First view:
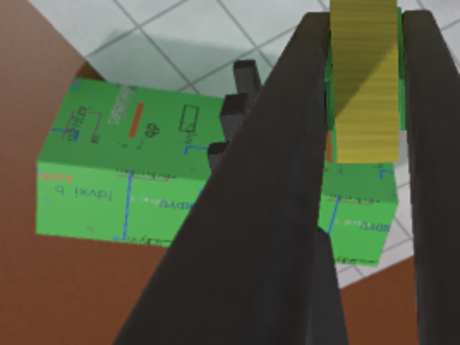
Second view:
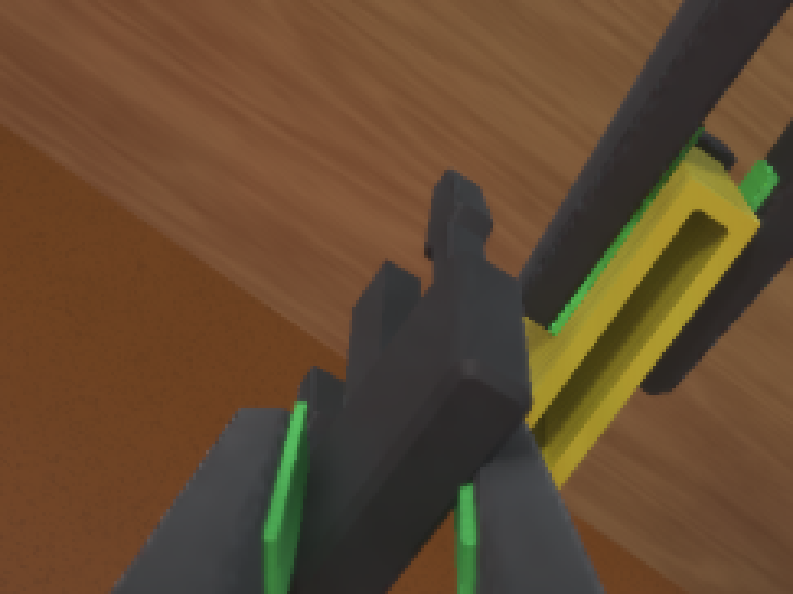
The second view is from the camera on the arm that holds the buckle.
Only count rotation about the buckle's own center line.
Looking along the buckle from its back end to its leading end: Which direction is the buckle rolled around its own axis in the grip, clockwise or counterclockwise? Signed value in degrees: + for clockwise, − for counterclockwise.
32
